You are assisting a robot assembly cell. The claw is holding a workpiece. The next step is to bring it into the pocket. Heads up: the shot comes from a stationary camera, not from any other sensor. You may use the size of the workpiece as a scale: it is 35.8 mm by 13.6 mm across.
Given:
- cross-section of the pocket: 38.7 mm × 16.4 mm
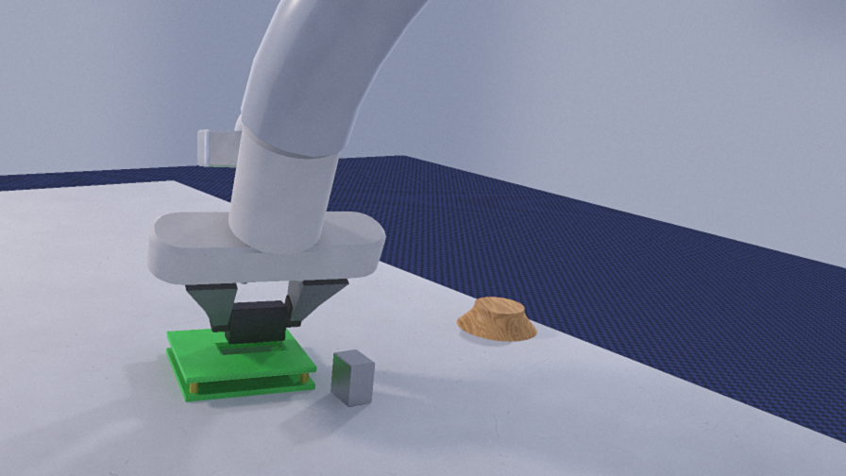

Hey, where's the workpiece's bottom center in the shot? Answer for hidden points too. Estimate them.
(255, 338)
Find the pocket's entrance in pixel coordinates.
(251, 346)
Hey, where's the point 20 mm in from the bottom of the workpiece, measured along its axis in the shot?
(256, 309)
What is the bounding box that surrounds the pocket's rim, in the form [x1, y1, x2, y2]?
[218, 339, 284, 353]
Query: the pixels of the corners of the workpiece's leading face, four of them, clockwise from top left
(224, 336), (279, 333), (285, 340), (229, 344)
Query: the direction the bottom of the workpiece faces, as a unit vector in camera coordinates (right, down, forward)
[-0.10, 0.96, 0.24]
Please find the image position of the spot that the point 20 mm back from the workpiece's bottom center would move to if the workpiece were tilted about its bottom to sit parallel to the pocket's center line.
(256, 309)
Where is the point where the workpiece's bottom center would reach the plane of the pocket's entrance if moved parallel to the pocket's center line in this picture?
(254, 343)
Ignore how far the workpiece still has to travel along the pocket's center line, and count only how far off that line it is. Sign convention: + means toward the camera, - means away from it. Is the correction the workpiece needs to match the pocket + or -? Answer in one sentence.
The correction is +.
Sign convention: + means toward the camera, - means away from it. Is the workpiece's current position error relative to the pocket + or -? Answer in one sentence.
The error is -.
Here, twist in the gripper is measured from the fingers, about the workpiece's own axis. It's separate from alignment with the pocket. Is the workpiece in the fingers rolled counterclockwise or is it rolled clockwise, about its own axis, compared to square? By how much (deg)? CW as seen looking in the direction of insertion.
0 degrees
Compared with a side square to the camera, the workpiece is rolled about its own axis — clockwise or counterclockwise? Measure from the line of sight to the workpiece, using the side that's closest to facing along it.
Counterclockwise
